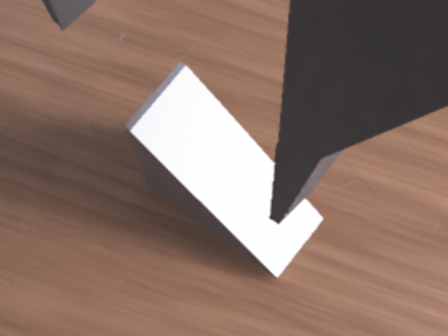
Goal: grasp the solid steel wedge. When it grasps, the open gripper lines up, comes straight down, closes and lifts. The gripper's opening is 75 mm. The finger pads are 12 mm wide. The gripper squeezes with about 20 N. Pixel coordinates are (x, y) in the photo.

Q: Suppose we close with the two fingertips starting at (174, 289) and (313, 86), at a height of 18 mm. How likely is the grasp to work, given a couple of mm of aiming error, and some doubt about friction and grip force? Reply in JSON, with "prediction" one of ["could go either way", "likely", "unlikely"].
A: {"prediction": "could go either way"}
